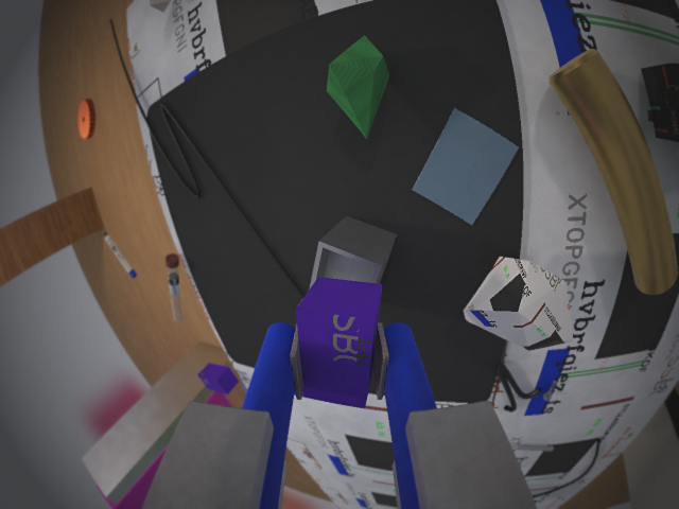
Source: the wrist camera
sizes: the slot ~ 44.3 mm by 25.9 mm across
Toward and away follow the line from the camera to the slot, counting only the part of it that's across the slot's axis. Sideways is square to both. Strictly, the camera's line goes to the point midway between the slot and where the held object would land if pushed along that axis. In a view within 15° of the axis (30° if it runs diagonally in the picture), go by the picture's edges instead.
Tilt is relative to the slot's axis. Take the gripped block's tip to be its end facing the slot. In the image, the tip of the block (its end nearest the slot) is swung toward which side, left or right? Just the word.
left
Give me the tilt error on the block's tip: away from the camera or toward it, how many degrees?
Away from the camera, 9°
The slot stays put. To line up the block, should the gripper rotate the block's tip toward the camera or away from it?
Rotate the tip 9° toward the camera.
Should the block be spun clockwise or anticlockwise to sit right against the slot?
clockwise
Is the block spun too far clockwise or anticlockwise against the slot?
anticlockwise
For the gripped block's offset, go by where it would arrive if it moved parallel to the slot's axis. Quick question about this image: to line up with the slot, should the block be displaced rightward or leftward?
It should be displaced leftward.
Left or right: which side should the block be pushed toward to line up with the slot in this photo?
left
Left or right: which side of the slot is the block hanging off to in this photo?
right
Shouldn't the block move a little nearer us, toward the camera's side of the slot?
No
